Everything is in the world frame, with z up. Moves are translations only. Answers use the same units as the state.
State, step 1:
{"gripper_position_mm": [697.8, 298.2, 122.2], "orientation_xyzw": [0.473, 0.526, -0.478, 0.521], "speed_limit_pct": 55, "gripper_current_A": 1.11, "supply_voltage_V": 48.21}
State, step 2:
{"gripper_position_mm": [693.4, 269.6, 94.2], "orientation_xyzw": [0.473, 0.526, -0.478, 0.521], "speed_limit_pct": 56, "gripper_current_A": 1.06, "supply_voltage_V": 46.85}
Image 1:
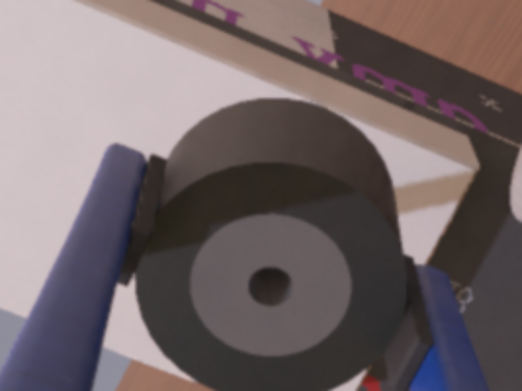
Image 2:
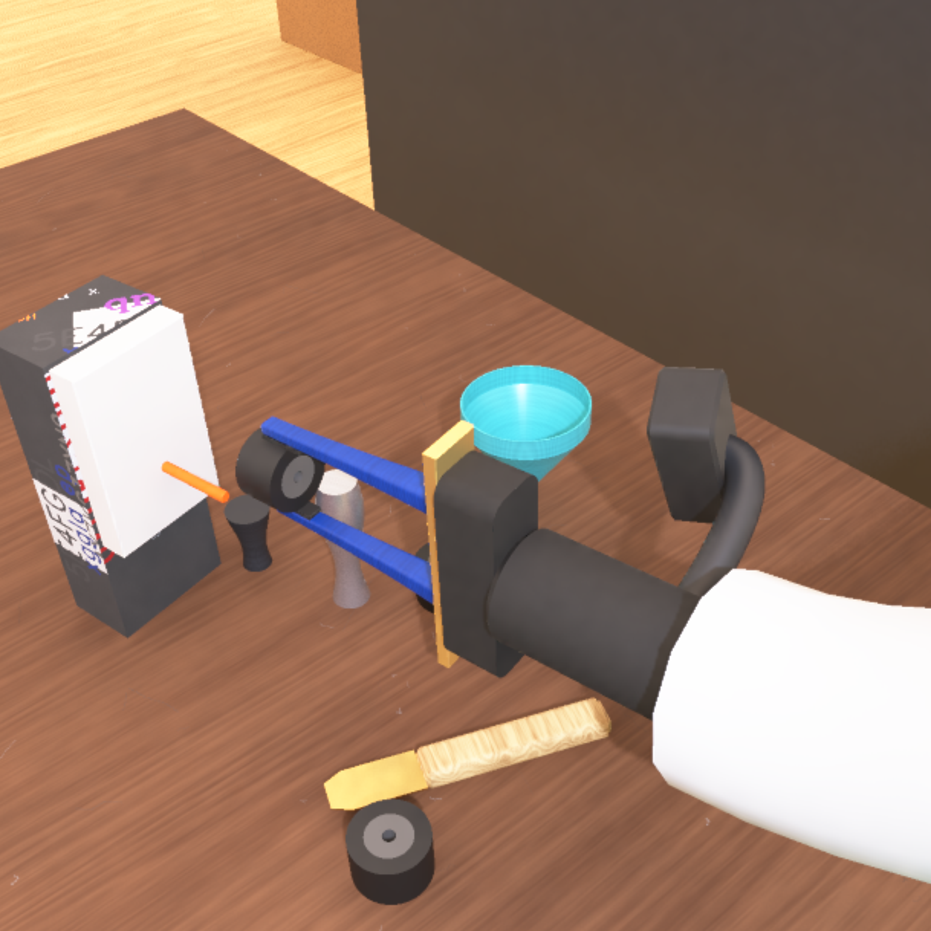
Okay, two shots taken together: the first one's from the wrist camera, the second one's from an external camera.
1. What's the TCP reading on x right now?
693.4 mm
